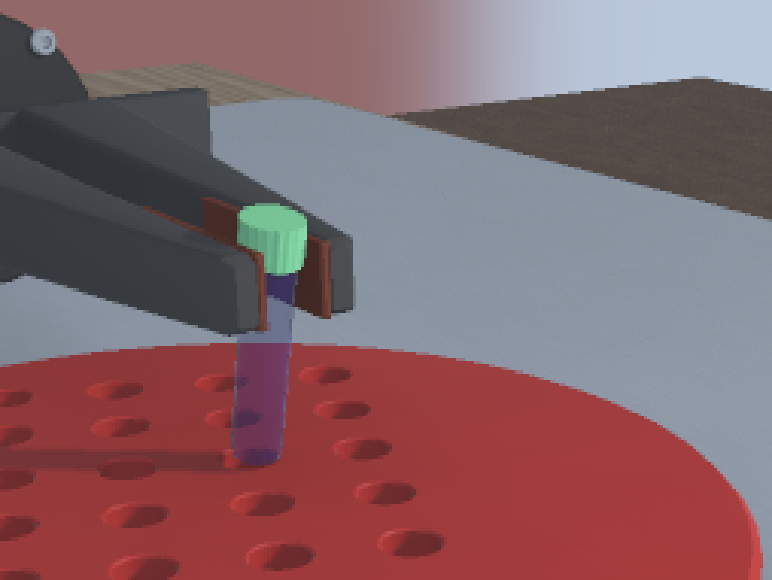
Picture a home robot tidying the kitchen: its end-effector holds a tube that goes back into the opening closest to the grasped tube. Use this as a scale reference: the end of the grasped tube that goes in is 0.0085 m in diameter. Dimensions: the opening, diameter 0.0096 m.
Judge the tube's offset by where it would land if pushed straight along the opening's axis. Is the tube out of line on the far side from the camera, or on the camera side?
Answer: On the camera side, 2.5 mm.
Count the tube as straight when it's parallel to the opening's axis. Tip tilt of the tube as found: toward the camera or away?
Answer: As found, the tip is tilted 8.7° away from the camera.
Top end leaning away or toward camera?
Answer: toward
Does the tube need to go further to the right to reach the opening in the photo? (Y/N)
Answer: N
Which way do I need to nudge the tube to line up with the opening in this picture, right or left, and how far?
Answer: Left, 1.5 mm
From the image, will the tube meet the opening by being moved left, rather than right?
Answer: Yes
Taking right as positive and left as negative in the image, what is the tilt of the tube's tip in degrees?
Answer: -6.5°
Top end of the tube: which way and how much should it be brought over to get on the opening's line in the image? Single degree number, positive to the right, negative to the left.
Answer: -6.5°
